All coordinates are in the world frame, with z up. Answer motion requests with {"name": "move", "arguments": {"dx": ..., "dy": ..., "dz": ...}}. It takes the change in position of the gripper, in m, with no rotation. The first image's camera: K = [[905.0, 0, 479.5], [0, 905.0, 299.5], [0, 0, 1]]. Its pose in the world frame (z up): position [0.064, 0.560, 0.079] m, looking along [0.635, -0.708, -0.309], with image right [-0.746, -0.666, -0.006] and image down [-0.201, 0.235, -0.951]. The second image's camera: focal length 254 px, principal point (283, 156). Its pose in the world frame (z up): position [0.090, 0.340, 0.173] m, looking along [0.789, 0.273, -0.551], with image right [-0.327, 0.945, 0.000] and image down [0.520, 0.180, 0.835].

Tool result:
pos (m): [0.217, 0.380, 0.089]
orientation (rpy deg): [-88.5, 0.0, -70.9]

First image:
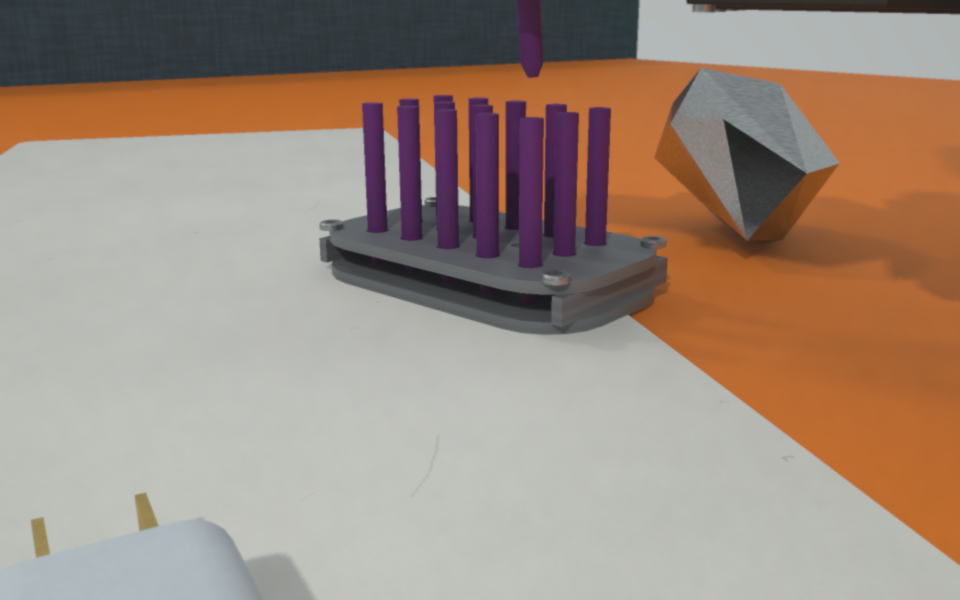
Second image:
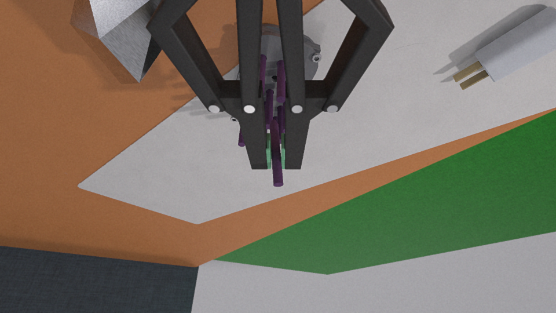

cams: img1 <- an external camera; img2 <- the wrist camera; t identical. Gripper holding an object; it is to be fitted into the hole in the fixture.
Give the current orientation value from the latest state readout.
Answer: [-88.5, 0.0, -70.9]
